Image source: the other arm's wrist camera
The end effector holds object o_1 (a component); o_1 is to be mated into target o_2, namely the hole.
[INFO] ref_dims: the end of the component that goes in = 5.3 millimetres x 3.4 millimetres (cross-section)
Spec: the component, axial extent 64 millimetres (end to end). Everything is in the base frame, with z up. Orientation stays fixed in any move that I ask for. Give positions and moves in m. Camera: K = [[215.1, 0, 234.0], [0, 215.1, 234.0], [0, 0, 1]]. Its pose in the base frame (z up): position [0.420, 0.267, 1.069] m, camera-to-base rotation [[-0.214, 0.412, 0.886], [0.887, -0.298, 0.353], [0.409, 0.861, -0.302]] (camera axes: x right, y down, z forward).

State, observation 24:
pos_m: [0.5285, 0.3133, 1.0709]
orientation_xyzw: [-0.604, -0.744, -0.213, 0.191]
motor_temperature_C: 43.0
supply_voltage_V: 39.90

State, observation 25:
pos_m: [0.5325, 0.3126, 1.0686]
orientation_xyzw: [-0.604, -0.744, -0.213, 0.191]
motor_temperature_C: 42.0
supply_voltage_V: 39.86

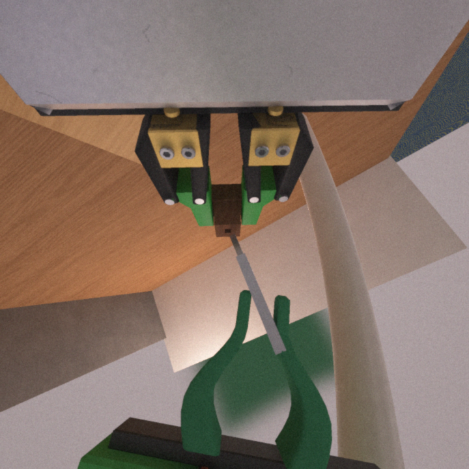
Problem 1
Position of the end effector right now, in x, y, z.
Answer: [0.5325, 0.3126, 1.0686]
